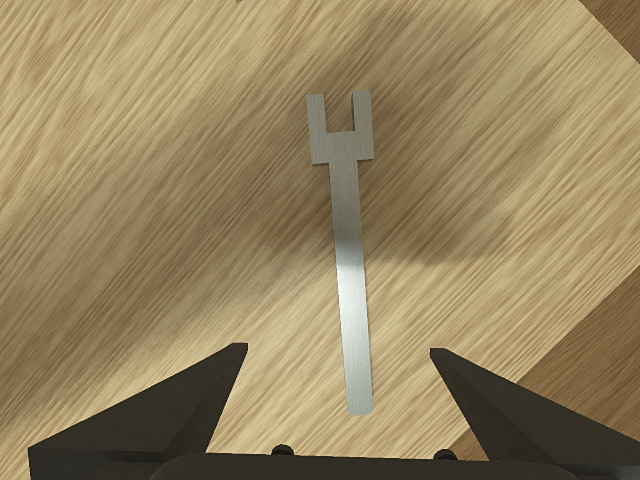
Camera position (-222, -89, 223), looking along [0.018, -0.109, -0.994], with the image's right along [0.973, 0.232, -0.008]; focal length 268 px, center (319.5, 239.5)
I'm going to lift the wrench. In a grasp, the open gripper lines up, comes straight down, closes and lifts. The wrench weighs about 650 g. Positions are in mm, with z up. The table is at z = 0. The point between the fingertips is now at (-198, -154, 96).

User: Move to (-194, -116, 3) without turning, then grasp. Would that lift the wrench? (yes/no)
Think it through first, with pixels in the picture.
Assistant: Open fingertips: (292, 248) and (402, 250)
Their height above the table: 3 mm
Way in: clear.
The fingers overlap it by 10 mm from their tips.
Width at the pads: 22 mm
Once gripped, the pads press on it about 5° from head-on.
Weight: about 650 g
Center of mass: (348, 248), 2 mm horizontally from the middle of where it's gripped
The pads can hold that.
Answer: yes

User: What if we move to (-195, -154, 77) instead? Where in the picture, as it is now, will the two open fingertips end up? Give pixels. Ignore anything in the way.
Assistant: (262, 331) and (422, 336)
